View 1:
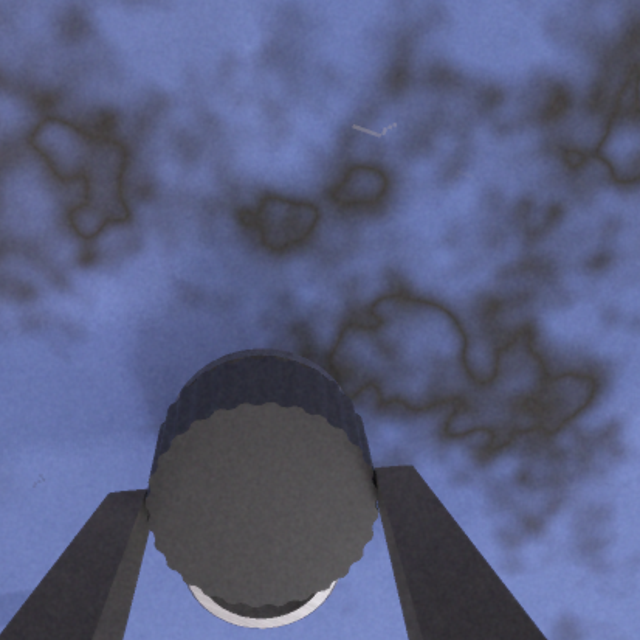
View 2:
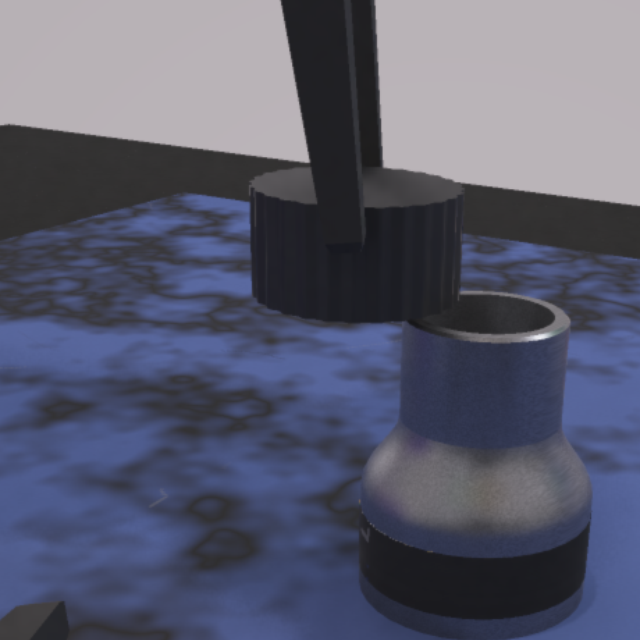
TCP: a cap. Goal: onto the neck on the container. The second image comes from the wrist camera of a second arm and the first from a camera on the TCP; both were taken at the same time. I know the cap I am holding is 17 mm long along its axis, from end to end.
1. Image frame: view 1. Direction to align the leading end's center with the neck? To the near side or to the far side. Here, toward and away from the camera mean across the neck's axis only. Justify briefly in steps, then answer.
View 1: leading end at (262, 454), neck at (262, 563)
View 2: leading end at (356, 292), neck at (486, 313)
Let g be the gap along the axis, d the offset away from view 1's camera, and s the offset to the right in view 1
s ≈ 0.1 mm
In view 1 it looks -16.7 mm out along the axis: 0.54 g + 0.84 d = -16.7
In view 2 it looks 2.1 mm out along the axis: 0.96 g - 0.02 d + 0.29 s = 2.1
Solving: g = 1.7 mm, d = -21.0 mm
Answer: Far side
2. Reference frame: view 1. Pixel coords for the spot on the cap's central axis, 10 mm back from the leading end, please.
(262, 485)
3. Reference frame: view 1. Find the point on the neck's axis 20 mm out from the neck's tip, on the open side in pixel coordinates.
(262, 637)
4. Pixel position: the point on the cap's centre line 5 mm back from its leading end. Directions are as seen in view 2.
(356, 261)
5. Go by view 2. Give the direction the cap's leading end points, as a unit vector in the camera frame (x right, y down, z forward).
[-0.04, 0.92, 0.40]
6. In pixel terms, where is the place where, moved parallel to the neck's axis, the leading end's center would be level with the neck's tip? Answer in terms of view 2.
(356, 303)
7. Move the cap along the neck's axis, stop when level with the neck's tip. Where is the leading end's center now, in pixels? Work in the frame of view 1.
(262, 449)
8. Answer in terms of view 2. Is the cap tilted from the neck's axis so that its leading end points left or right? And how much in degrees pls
0°
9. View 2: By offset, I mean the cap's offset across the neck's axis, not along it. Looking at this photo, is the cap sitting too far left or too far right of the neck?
It's sitting too far left.
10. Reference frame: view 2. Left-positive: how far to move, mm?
-20.7 mm
